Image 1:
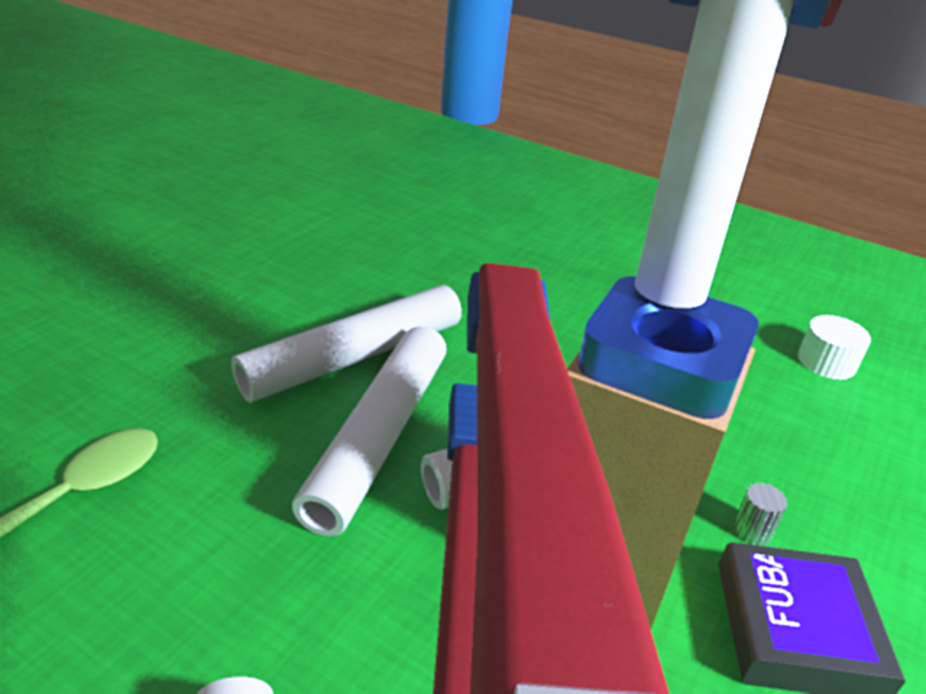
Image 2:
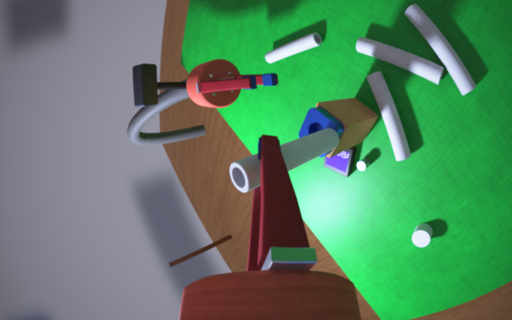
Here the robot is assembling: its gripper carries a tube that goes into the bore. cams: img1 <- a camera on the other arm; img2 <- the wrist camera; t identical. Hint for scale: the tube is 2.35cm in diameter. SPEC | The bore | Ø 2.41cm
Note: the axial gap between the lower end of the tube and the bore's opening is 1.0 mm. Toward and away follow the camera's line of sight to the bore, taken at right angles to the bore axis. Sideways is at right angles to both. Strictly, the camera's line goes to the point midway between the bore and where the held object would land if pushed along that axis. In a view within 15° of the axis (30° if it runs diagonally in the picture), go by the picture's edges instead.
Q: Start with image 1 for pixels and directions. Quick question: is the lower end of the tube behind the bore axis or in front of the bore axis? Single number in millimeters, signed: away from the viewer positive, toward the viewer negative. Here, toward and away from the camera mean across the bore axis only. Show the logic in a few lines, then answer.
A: Image 1: tip at [670, 289], bore at [675, 327]
Image 2: tip at [329, 138], bore at [315, 132]
Let g be the gap along the axis, d the offset away from image 1's camera, and s the offset to the right in image 1
s ≈ -4.9 mm
In image 1 it looks 11.7 mm out along the axis: 0.85 g + 0.53 d + 0.01 s = 11.7
In image 2 it looks -13.5 mm out along the axis: 0.62 g - 0.56 d + 0.54 s = -13.5
Solving: g = 1.0 mm, d = 20.5 mm
=> 20.5
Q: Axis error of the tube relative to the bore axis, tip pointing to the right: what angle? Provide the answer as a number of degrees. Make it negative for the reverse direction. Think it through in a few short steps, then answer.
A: Tip at [670, 289]
50 mm back along its center line: [709, 141]
If it were straight, that would be at [710, 143]
The difference has a component of 1.4 px to the left
At about 3.51 px/mm, that's 1.4 / 3.51 = 0.4 mm
Its back end leans asin(0.4 / 50) = 0° that way
=> 0
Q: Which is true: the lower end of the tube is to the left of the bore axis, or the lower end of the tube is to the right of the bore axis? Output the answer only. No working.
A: left
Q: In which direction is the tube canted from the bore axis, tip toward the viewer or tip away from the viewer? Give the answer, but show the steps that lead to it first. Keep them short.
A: If it were straight, the tube would be seen about 61° from end-on
It's seen about 63° from end-on
Its back end leans 63 - 61 = 2° away from the viewer, so its tip points toward the viewer
=> toward
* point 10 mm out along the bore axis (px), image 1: [683, 300]
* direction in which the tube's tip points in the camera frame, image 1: [-0.08, 0.82, 0.56]
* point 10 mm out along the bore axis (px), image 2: [310, 134]
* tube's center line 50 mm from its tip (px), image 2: [302, 150]
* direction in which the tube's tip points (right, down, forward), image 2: [0.76, -0.29, 0.59]
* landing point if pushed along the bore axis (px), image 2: [330, 138]
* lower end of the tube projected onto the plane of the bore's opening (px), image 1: [669, 291]
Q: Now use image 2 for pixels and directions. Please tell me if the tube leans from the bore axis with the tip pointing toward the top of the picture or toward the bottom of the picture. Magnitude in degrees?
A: up, 1°
